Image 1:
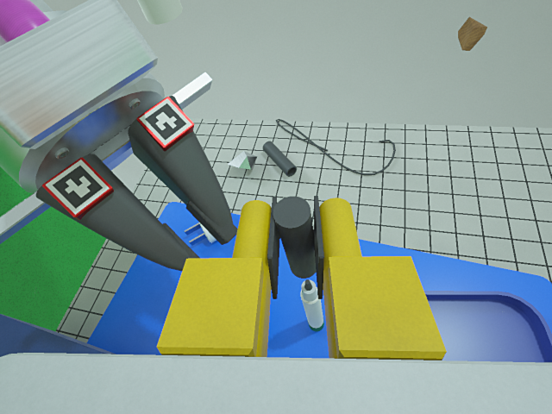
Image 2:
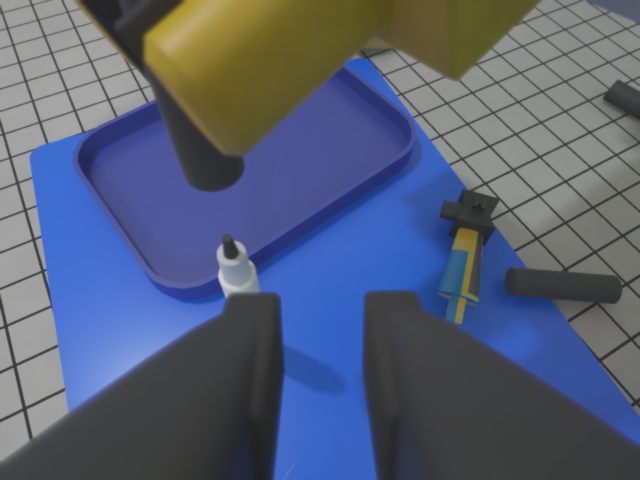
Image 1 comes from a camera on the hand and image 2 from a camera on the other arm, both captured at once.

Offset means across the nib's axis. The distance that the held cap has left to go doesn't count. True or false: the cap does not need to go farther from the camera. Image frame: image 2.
True
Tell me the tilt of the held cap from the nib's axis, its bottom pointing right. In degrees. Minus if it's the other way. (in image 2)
0.0
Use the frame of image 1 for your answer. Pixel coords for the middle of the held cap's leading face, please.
(303, 265)
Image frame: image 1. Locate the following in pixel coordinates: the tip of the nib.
(307, 281)
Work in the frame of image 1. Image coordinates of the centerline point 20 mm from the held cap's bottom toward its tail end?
(299, 245)
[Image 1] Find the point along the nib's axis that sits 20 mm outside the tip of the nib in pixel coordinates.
(304, 266)
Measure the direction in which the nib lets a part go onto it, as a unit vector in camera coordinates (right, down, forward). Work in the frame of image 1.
[0.17, 0.56, 0.81]
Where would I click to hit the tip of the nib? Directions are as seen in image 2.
(226, 237)
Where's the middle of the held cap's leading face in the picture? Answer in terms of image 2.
(214, 168)
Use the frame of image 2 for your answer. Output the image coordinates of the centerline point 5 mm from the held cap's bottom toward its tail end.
(209, 152)
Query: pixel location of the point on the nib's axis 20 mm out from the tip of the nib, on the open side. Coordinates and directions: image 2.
(212, 189)
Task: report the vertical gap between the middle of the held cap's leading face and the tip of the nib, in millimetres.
25.6 mm
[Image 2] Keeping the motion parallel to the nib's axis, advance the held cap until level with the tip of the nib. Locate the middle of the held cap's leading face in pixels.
(231, 233)
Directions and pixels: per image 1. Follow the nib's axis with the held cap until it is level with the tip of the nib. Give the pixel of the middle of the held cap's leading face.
(308, 285)
